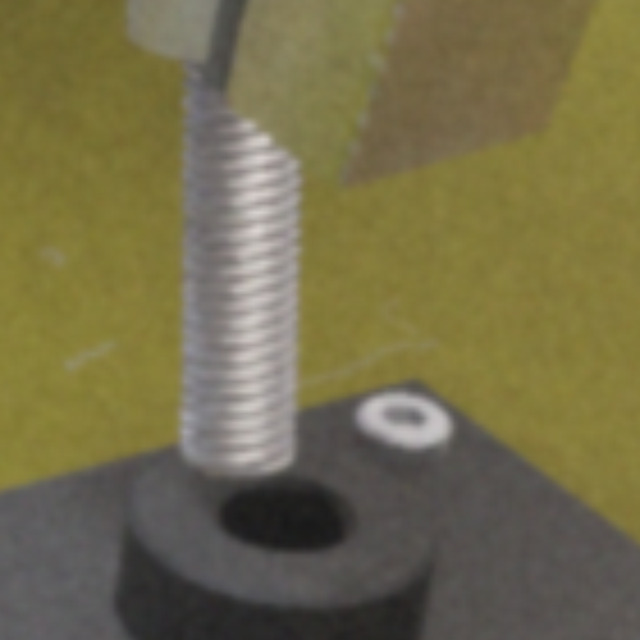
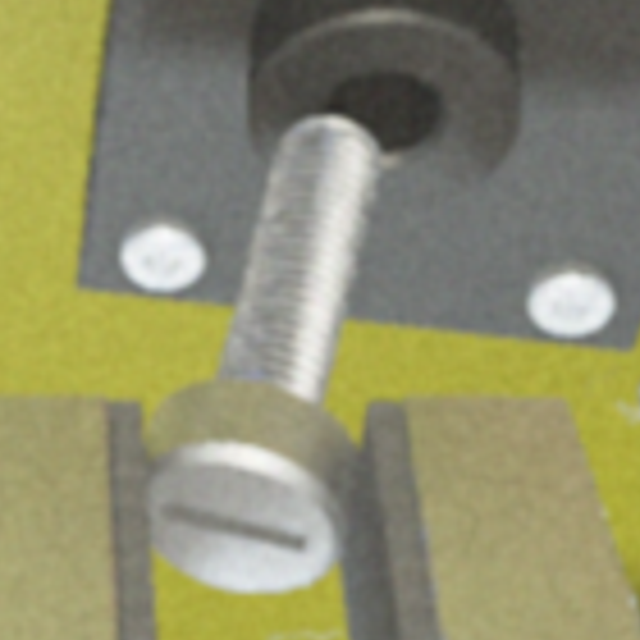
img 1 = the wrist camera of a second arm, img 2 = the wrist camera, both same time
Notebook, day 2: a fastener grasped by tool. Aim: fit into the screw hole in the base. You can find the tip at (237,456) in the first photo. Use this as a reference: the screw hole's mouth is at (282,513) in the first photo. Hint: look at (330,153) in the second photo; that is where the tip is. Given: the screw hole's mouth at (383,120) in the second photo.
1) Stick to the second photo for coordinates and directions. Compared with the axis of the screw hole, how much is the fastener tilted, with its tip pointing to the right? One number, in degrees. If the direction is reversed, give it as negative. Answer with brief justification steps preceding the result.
Tip at (330,153)
20 mm back along its center line: (266,400)
If it were straight, that would be at (328,409)
The difference has a component of 61.8 px to the left
At about 18.75 px/mm, that's 61.8 / 18.75 = 3.3 mm
Its tail end leans asin(3.3 / 20) = 9° that way, so its tip points to the right
So: 9
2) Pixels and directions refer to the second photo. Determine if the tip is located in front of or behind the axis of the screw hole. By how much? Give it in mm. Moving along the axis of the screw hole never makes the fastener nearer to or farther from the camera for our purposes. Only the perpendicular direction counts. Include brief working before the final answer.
The second photo: tip at (330,153), screw hole at (383,120)
The first photo: tip at (237,456), screw hole at (282,513)
Let g be the gap along the axis, d the offset away from the second photo's camera, and s the offset to the right in the second photo
s ≈ -3.1 mm
In the second photo it looks 1.9 mm out along the axis: 0.68 g + 0.74 d + 0.01 s = 1.9
In the first photo it looks 2.7 mm out along the axis: 0.84 g - 0.42 d - 0.34 s = 2.7
Solving: g = 2.2 mm, d = 0.6 mm
So: 0.6 mm behind
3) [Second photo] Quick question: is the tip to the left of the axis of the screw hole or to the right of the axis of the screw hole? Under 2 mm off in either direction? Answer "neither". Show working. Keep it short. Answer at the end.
Tip at (330,153), screw hole at (383,120)
Gap along the axis ≈ 2.2 mm
Pushed straight in, it lands at (330,128)
Its miss has a component of 52.2 px to the left
Scale that way ≈ 17.06 px/mm
Offset = 52.2 / 17.06 = 3.1 mm
So: left
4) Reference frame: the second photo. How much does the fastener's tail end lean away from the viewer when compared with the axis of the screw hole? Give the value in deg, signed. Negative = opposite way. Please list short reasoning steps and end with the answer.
If it were straight, the fastener would be seen about 43° from end-on
It's seen about 43° from end-on
Its tail end leans 43 - 43 = 0°
So: 0
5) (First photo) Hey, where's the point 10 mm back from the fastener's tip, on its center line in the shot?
(240,281)
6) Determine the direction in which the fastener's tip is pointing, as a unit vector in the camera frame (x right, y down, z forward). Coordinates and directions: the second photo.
[0.27, -0.71, 0.65]
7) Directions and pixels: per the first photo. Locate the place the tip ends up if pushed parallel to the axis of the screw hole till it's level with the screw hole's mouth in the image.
(232,490)
